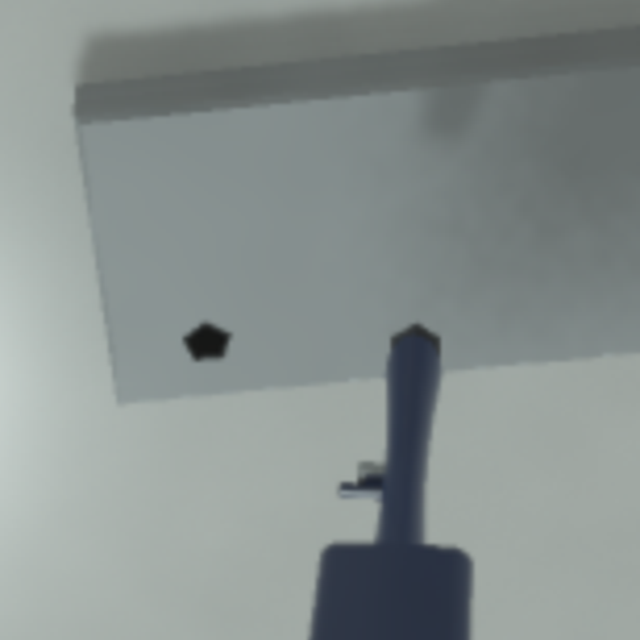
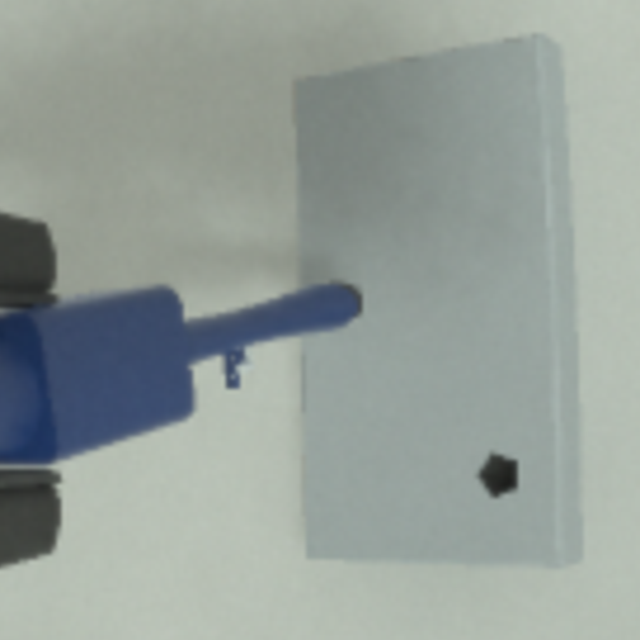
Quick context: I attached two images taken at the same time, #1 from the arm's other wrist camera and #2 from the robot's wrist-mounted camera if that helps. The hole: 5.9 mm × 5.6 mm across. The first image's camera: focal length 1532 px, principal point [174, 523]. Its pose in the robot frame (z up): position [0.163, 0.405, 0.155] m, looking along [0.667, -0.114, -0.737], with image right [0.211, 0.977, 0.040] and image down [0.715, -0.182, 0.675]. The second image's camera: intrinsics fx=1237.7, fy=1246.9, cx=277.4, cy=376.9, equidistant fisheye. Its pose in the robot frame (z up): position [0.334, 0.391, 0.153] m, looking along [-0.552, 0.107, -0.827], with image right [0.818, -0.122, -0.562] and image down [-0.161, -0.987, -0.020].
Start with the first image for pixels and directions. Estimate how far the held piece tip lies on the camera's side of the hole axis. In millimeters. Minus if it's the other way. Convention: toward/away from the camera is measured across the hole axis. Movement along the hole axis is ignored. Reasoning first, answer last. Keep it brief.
The first image: tip at [416, 342], hole at [207, 342]
The second image: tip at [347, 301], hole at [498, 475]
Let g be the gap along the axis, d the offset away from the first image's camera, and s the offset to the right in the first image
s ≈ 22.5 mm
In the first image it looks 2.1 mm out along the axis: 0.59 g + 0.81 d - 0.09 s = 2.1
In the second image it looks 15.4 mm out along the axis: 0.41 g - 0.91 d = 15.4
Solving: g = 18.7 mm, d = -8.5 mm
Answer: 8.5
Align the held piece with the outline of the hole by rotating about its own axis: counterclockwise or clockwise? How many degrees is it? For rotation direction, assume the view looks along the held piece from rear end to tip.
Unclear from this view: probably between 21 degrees clockwise and 8 degrees counterclockwise. A closer look or another angle would help.
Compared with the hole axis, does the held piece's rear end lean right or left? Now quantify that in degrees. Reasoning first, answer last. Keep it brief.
Tip at [416, 342]
30 mm back along its center line: [400, 535]
If it were straight, that would be at [468, 540]
The difference has a component of 66.5 px left
At about 11.34 px/mm, that's 66.5 / 11.34 = 5.9 mm
Its rear end leans asin(5.9 / 30) = 11° that way, so its tip points right
Answer: Left, 11 degrees
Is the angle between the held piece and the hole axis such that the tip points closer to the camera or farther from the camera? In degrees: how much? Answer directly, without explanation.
Farther, 3 degrees
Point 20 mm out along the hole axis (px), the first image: [217, 451]
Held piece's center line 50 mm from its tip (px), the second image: [49, 377]
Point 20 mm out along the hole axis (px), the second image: [427, 483]
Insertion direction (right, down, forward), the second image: [0.56, 0.02, 0.83]
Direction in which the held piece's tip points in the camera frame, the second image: [0.57, -0.18, 0.80]
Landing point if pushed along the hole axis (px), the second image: [419, 311]
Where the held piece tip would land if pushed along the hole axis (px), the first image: [390, 245]
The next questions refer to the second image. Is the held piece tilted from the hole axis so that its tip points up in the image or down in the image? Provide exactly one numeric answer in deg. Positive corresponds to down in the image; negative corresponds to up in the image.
-12
